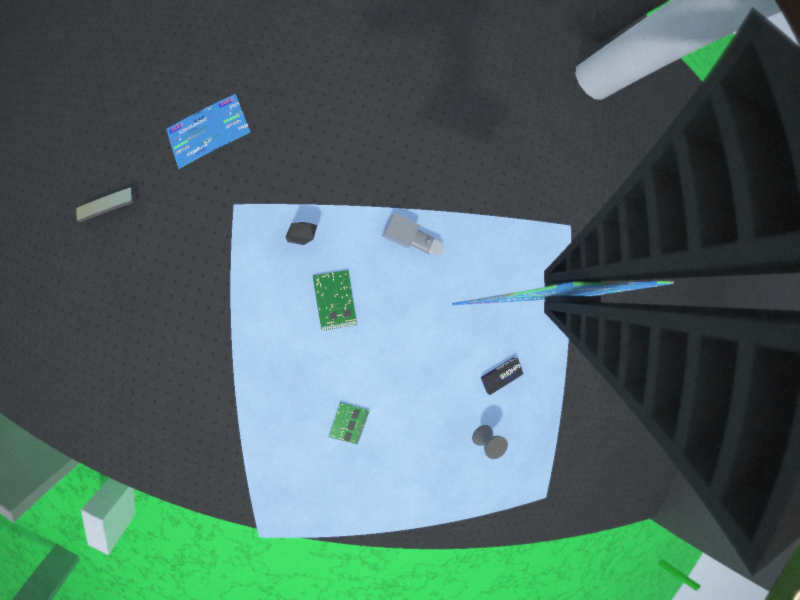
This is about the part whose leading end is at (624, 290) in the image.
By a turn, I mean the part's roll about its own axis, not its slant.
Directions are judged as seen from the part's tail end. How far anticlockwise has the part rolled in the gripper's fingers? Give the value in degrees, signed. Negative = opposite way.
7
